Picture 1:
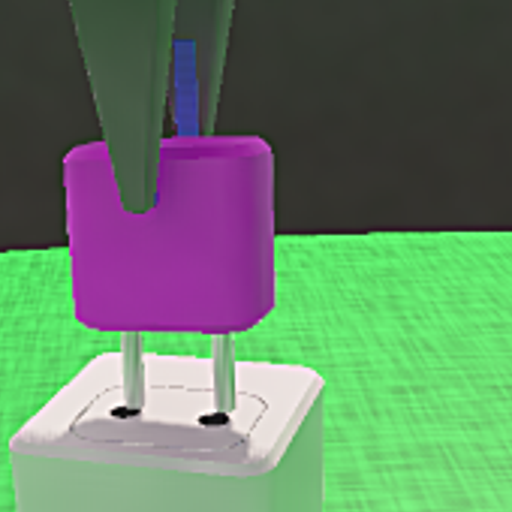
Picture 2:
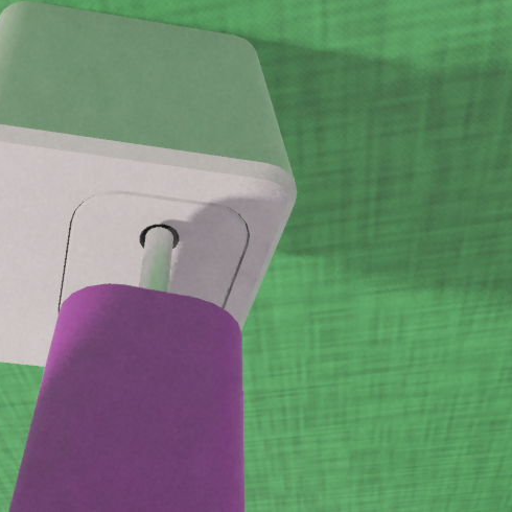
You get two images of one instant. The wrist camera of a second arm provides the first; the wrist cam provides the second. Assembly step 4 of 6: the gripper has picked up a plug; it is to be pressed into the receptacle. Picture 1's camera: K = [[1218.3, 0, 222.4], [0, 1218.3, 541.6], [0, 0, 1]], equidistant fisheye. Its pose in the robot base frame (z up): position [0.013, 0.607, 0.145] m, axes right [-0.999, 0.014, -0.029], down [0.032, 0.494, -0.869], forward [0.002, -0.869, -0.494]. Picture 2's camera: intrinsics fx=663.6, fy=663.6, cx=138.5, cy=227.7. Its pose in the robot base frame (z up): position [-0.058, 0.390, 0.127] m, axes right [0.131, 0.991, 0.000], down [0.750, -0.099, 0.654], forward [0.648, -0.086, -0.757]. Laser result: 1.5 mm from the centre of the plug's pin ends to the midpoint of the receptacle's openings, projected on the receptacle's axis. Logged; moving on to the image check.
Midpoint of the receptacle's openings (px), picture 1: (169, 415)
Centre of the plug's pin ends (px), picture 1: (180, 409)
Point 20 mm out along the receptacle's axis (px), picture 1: (164, 322)
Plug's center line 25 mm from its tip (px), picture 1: (174, 287)
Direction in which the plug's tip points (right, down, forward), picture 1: [0.03, 0.92, 0.40]
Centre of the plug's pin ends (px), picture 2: (150, 276)
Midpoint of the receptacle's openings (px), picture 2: (148, 279)
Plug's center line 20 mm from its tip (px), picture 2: (138, 374)
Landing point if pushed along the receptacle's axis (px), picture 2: (150, 269)
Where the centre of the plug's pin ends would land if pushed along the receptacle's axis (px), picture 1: (180, 416)
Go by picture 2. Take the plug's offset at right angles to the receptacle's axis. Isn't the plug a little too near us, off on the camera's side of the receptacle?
Yes
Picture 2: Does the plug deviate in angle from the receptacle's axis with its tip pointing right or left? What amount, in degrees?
6° right
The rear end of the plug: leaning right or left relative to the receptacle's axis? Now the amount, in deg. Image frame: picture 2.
6° left
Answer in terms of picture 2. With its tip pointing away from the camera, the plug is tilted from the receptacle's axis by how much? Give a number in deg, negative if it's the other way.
-1
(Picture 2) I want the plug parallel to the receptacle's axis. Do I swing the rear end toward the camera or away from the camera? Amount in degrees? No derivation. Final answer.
1° toward
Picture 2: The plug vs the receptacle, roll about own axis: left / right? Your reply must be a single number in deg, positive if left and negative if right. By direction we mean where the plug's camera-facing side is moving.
1
